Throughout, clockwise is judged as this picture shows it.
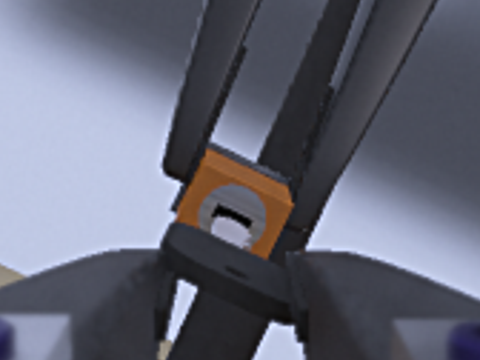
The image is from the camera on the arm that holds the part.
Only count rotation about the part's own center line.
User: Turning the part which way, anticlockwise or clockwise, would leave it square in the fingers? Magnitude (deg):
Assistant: Anticlockwise, 25 degrees
